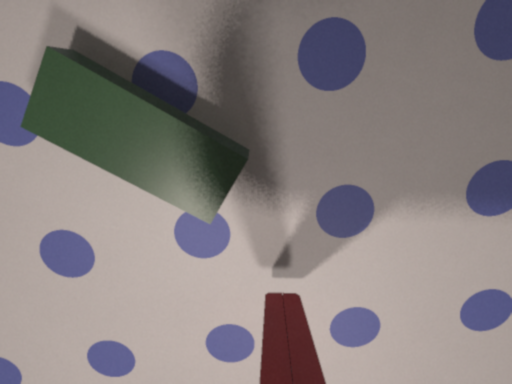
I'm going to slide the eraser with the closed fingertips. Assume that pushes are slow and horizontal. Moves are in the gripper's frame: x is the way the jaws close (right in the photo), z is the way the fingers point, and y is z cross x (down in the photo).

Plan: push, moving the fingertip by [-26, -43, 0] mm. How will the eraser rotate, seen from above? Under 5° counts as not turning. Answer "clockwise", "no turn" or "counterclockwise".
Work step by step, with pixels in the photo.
The push goes from [281, 296] to [202, 173].
In the photo, it goes mostly up.
The center of mass is at [143, 139].
The push's line passes right of the center of mass.
Pushing up, right of the center of mass, turns it counterclockwise.
Answer: counterclockwise

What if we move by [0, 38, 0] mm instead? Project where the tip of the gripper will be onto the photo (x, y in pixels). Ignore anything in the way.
[276, 378]

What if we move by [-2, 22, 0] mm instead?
[273, 347]
